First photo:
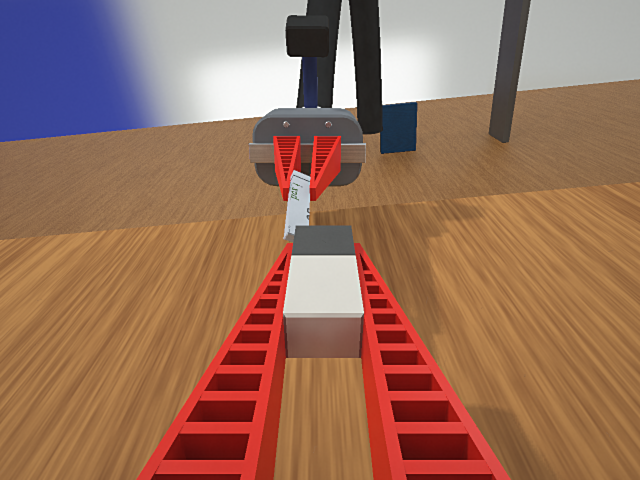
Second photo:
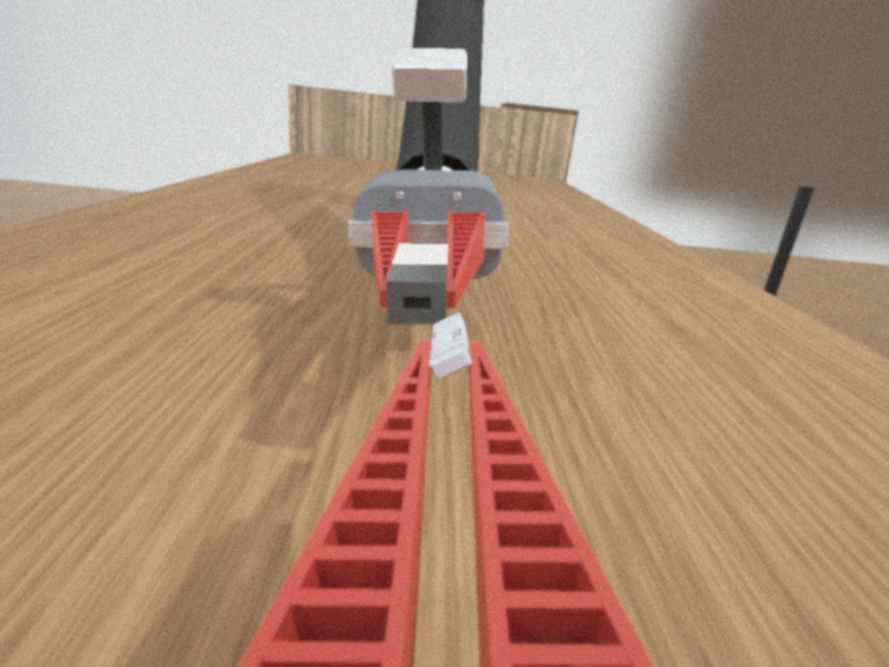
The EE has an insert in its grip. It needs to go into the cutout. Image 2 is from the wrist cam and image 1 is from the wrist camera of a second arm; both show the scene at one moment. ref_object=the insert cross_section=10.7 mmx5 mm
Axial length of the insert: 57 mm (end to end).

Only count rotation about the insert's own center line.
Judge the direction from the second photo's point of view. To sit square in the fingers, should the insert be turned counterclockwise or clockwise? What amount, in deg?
26.2° clockwise
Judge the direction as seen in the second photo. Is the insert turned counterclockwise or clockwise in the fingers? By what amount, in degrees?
26.2° counterclockwise
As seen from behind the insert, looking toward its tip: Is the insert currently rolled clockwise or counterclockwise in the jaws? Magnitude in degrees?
26.2° counterclockwise
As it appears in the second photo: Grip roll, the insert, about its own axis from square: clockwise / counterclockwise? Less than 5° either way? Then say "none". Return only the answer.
Counterclockwise
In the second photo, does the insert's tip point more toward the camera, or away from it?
Away
